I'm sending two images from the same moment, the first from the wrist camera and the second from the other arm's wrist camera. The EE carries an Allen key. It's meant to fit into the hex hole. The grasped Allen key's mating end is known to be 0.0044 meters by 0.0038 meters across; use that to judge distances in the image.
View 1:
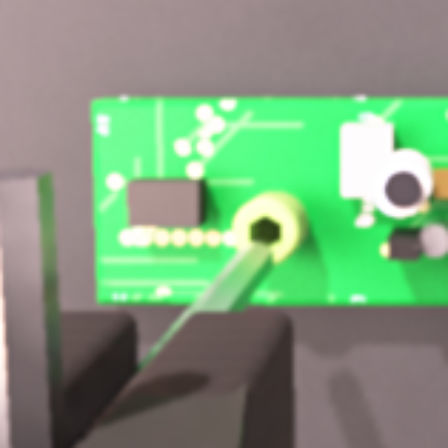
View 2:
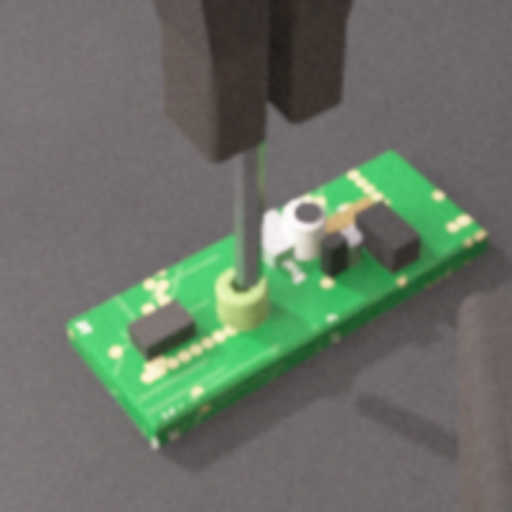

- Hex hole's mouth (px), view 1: (265, 233)
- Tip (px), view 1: (257, 258)
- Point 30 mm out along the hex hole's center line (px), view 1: (194, 296)
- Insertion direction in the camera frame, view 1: [0.01, -0.08, 1.00]
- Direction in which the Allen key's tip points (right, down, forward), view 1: [0.00, -0.13, 0.99]
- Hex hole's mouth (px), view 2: (242, 284)
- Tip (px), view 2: (248, 279)
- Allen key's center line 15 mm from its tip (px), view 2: (249, 211)
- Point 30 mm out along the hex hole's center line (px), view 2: (235, 140)
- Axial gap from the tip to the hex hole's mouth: 3.3 mm
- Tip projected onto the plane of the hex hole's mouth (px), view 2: (249, 293)
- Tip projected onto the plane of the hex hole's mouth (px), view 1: (263, 252)
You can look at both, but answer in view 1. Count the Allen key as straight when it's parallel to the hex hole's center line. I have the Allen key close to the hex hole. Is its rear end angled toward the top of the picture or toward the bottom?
Bottom
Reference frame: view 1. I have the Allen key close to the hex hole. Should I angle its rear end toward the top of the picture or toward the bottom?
Top
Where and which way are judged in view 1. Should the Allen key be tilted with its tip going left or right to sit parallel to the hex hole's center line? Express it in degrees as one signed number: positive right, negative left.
1
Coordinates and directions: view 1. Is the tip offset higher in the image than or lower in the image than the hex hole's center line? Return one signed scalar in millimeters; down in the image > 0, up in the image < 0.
2.3
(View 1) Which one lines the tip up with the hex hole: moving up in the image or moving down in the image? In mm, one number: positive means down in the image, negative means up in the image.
-2.3
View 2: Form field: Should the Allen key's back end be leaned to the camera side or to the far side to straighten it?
The back end should be leaned 2° to the far side.
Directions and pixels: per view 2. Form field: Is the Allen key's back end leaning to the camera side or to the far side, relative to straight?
The back end leans 2° to the camera side.
